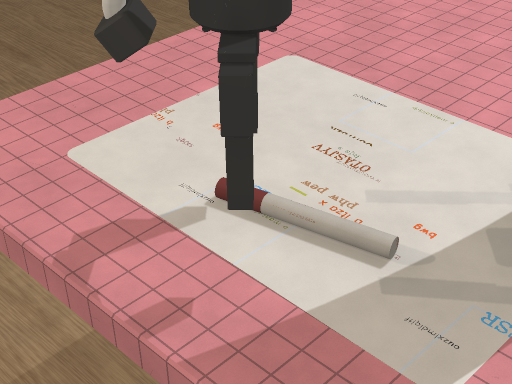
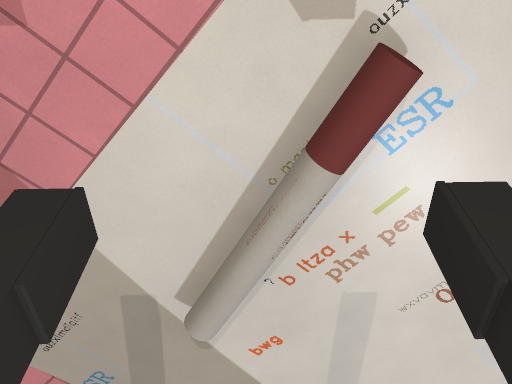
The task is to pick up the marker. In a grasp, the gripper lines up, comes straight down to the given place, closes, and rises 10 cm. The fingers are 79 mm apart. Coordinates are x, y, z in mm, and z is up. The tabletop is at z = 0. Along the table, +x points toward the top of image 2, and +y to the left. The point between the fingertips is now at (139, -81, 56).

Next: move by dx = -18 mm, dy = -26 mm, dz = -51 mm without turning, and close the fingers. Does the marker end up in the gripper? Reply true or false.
true
